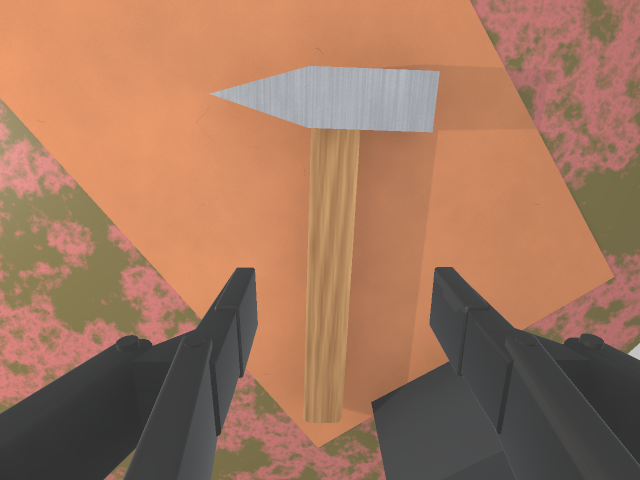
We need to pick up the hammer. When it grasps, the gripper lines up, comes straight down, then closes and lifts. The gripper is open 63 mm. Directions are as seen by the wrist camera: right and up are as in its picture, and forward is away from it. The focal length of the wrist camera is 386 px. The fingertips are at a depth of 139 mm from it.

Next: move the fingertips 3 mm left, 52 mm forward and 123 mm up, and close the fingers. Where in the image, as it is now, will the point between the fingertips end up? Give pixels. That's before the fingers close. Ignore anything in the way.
(330, 32)

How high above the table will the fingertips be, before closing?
11 mm

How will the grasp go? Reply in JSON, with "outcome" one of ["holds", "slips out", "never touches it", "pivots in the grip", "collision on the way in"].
{"outcome": "never touches it"}

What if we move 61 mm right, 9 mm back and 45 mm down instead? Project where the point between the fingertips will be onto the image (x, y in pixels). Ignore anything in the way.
(527, 433)

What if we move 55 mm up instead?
(344, 144)

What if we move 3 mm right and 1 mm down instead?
(353, 300)

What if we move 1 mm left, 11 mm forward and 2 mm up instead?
(339, 286)

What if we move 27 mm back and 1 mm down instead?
(350, 312)

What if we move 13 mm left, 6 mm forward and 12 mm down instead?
(309, 325)

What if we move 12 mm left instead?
(311, 297)

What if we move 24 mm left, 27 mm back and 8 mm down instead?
(266, 339)
